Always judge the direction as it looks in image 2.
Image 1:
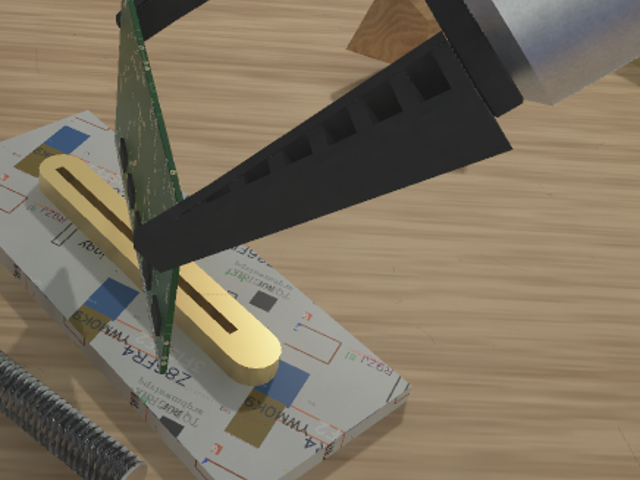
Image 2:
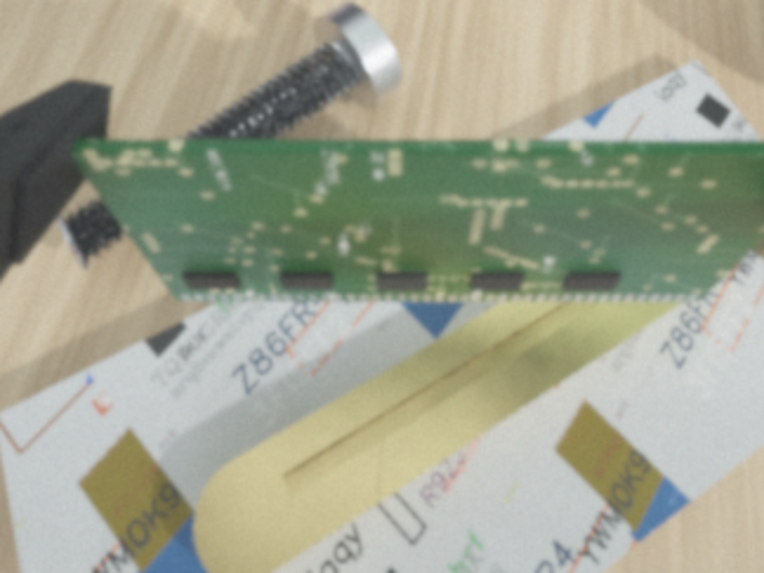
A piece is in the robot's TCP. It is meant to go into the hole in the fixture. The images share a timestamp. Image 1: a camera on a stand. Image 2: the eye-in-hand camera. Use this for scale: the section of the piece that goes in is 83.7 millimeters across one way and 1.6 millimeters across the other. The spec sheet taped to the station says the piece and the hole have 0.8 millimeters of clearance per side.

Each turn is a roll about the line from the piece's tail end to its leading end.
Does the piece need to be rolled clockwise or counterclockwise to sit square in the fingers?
Clockwise
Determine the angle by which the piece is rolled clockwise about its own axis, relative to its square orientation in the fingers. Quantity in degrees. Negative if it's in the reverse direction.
-6
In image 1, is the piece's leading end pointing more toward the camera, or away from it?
Away
